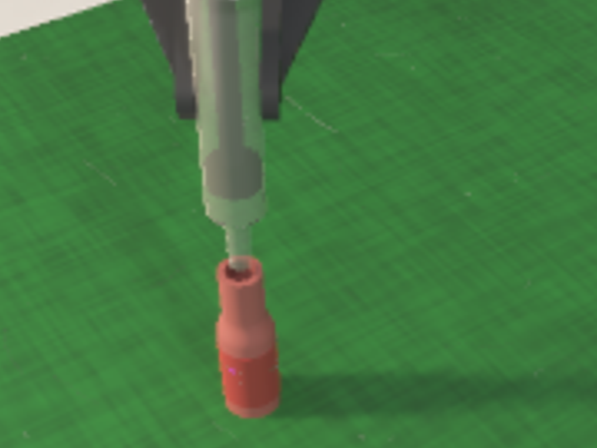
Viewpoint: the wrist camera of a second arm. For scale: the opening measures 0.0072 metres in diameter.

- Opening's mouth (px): x=239, y=270
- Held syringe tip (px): x=240, y=264
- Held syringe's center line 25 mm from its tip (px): x=233, y=171
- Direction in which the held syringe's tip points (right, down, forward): [-0.04, 0.72, 0.69]
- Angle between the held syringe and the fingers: 52.4°
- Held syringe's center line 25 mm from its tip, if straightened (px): x=231, y=178
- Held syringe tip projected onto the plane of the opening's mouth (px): x=240, y=270

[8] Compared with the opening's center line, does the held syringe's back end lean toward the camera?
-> No

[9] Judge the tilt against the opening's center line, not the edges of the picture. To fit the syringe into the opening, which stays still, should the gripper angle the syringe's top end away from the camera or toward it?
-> Angle the top end 5.5 degrees toward the camera.

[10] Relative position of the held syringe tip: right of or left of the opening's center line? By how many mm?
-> 0.2 mm right

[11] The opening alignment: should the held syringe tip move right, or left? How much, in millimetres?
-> 0.2 mm left

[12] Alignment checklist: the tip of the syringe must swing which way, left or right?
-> right

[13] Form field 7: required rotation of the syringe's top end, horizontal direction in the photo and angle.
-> Left, 1.6°
